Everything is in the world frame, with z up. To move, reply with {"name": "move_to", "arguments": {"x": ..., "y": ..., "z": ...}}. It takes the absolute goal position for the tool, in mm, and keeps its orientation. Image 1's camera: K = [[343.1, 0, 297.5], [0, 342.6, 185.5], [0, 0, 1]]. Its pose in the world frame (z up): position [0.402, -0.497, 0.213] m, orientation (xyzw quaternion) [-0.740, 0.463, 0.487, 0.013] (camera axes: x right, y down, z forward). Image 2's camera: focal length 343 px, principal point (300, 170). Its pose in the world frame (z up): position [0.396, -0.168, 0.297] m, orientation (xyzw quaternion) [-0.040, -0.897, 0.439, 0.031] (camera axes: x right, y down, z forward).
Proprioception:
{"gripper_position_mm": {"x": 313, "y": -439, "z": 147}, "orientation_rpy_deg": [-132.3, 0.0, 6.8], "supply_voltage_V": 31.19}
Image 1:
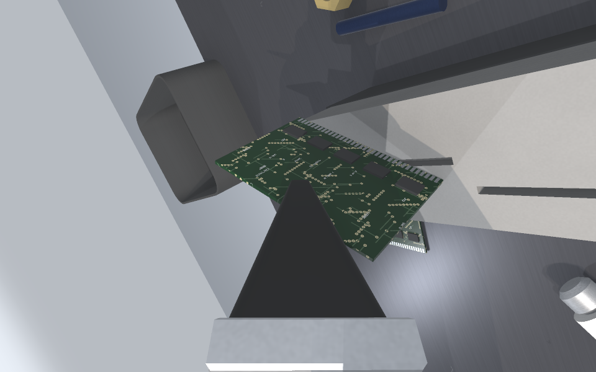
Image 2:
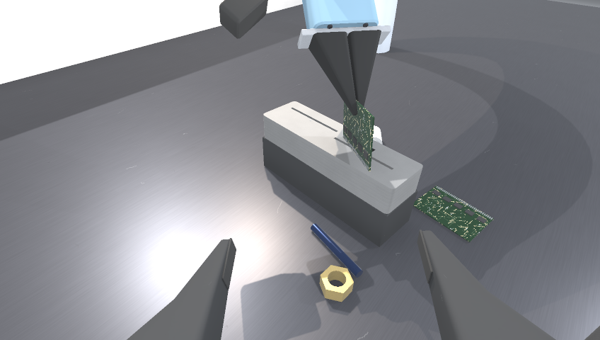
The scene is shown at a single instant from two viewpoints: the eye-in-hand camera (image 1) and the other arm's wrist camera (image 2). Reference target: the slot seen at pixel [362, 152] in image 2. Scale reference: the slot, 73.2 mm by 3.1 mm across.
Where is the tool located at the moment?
{"x": 313, "y": -439, "z": 147}
